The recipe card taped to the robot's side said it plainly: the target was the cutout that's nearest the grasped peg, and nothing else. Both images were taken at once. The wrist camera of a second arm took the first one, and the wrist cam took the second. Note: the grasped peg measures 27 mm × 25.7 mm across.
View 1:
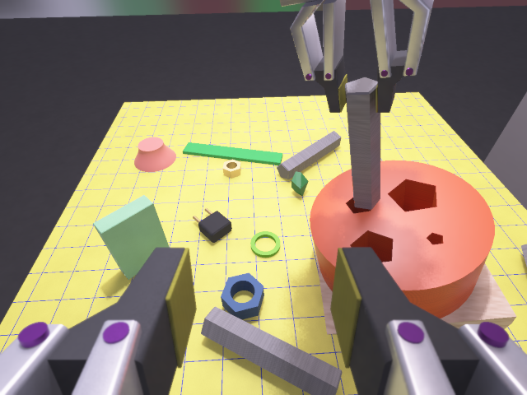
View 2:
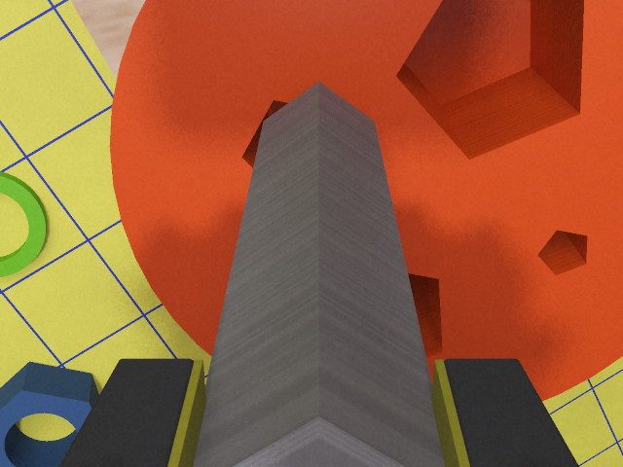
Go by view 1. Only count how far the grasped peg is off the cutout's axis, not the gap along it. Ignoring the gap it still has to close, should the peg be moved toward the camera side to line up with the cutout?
Yes
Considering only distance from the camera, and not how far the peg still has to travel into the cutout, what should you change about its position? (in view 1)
Move it closer to the camera
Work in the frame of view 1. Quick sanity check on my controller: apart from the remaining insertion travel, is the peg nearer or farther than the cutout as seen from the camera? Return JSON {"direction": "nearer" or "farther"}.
{"direction": "farther"}
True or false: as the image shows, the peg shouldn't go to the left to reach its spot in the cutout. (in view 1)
False
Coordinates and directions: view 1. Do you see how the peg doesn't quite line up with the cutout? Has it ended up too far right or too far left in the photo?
It's ended up too far right.
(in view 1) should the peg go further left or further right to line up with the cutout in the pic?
further left
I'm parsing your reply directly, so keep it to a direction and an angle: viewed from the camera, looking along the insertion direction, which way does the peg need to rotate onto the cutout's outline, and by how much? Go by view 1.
counterclockwise 24°
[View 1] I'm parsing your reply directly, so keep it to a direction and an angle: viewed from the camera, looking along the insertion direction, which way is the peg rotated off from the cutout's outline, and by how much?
clockwise 24°
